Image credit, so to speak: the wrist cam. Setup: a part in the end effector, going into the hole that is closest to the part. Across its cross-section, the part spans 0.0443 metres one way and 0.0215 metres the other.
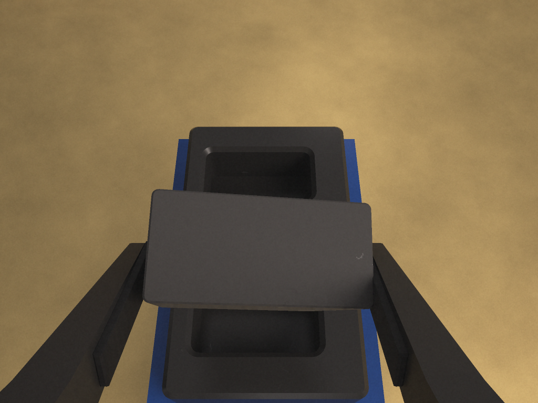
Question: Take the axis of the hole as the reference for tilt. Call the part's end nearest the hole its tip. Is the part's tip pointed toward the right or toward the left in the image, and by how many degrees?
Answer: Toward the left, 8°
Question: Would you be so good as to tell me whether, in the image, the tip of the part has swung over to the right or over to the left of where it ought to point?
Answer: It has swung 8° over to the left.
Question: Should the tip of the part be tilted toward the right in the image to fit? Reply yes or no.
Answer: yes
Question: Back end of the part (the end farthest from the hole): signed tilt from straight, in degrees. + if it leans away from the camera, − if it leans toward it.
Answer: -16°
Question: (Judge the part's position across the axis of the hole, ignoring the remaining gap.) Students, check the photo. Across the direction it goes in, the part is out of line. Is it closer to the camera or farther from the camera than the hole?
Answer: Farther
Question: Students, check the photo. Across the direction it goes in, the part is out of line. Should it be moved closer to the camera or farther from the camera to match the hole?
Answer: Closer
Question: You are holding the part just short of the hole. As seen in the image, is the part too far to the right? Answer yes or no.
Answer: No
